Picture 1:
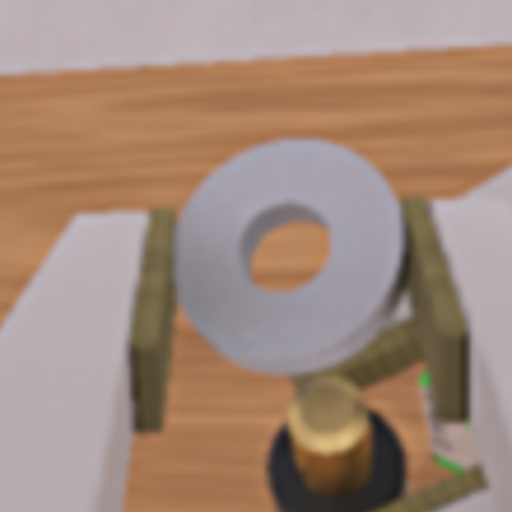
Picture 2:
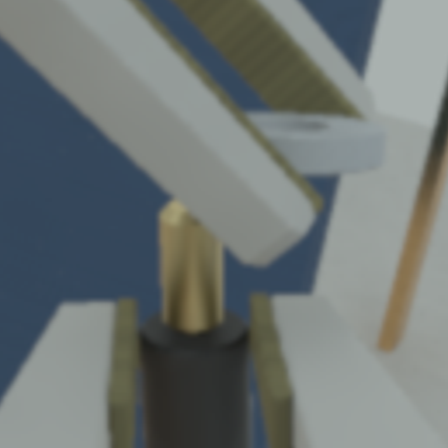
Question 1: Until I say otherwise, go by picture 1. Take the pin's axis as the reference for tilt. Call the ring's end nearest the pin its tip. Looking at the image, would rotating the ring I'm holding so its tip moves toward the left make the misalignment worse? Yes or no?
No
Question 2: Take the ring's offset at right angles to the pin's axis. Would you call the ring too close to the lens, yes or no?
No
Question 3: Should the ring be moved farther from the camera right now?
No
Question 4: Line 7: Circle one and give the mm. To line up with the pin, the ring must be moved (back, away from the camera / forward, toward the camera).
Forward, toward the camera, 12.4 mm
